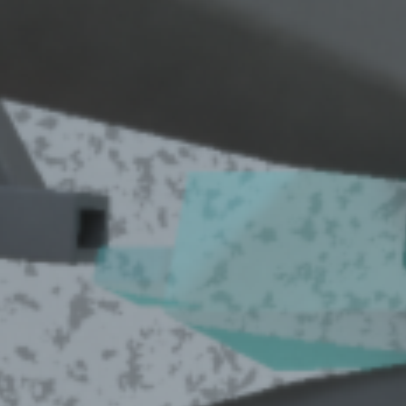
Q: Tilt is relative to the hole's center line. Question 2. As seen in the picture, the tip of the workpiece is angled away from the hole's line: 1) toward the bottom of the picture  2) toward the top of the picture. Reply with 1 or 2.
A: 1
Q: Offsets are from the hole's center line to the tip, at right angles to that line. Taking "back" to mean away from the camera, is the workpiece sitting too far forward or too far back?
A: too far forward
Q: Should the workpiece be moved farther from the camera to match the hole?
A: Yes
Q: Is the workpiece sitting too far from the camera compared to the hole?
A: No
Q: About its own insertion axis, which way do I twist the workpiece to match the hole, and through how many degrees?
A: Counterclockwise, through 19.2 degrees.
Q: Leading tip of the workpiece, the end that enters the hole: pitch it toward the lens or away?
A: Toward the lens
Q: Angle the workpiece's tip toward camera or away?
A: toward
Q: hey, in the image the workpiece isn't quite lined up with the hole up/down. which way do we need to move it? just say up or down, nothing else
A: up
